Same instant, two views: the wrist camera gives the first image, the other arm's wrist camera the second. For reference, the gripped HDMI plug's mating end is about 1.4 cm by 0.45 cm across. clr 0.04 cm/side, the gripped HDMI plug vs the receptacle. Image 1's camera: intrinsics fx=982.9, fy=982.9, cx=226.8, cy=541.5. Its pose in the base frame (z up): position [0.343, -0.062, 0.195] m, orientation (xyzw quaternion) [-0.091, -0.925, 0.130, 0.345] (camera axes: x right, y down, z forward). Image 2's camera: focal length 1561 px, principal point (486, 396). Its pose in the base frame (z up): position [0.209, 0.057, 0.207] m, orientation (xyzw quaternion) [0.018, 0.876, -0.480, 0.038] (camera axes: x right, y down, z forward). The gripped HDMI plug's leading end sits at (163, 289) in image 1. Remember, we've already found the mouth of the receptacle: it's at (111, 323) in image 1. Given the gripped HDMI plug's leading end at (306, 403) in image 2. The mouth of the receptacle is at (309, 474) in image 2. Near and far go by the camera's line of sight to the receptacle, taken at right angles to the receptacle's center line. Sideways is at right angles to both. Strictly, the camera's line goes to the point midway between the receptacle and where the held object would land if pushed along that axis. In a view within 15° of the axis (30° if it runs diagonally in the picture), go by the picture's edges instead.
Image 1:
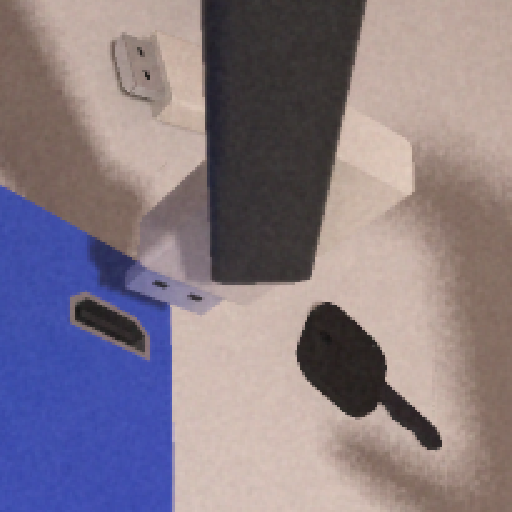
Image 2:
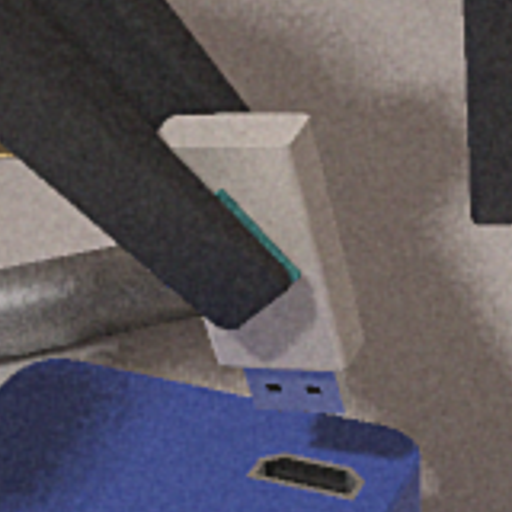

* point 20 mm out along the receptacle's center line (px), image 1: (194, 268)
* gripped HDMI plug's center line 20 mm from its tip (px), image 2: (273, 287)
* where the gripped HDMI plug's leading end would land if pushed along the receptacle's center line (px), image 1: (111, 324)
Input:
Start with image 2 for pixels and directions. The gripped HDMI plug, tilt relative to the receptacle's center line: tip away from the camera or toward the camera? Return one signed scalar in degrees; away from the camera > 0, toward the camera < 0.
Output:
1
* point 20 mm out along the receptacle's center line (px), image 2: (305, 361)
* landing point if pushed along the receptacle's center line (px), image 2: (308, 475)
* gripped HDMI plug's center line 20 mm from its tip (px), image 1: (239, 229)
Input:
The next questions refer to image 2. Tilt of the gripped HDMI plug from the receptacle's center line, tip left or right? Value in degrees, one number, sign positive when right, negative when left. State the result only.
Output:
11
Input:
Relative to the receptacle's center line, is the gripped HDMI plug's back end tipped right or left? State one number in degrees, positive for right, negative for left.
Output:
-11
